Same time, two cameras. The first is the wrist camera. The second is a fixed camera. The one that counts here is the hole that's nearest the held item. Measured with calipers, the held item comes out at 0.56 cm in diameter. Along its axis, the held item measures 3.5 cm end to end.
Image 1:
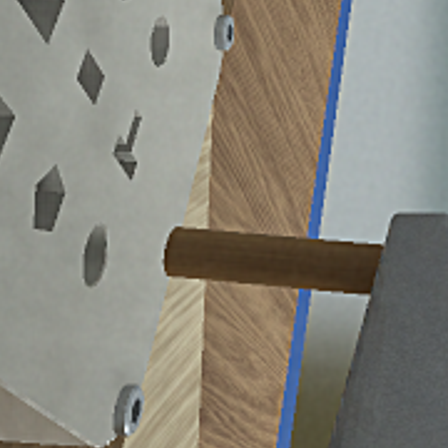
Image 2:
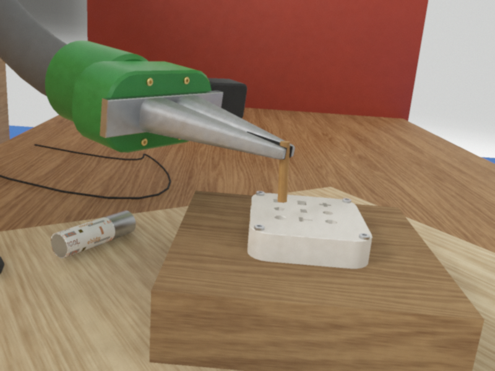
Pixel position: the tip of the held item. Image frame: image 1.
(173, 251)

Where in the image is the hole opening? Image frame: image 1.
(96, 255)

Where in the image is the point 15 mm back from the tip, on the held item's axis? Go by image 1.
(297, 262)

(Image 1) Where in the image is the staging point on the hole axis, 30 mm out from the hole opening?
(344, 268)

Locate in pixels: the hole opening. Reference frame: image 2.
(280, 217)

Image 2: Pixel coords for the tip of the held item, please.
(282, 201)

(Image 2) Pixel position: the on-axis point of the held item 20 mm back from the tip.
(283, 168)

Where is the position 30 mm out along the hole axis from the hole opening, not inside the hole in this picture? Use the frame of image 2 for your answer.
(284, 168)

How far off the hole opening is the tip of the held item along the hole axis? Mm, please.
9.7 mm

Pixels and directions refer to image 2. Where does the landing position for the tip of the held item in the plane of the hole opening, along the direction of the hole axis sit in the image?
(280, 216)

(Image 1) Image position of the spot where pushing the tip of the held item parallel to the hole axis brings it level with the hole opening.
(93, 247)

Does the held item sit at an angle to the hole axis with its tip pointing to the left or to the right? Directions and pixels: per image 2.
Right

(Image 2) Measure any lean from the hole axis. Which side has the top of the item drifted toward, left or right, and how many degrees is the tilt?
Left, 3°

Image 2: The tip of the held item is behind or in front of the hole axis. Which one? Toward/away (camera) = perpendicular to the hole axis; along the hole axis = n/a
Behind

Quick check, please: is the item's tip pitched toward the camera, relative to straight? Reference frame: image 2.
Yes

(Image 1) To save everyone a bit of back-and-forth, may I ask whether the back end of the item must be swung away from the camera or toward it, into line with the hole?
Away

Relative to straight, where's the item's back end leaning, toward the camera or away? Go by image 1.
It's leaning toward the camera.
